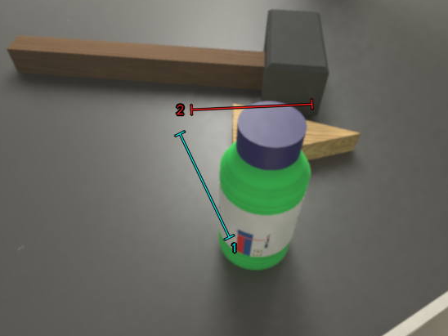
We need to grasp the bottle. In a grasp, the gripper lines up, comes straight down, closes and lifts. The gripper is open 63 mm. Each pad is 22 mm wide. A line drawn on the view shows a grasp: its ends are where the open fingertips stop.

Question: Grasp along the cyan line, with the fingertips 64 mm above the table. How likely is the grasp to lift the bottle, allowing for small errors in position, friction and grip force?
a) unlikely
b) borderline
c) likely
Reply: a
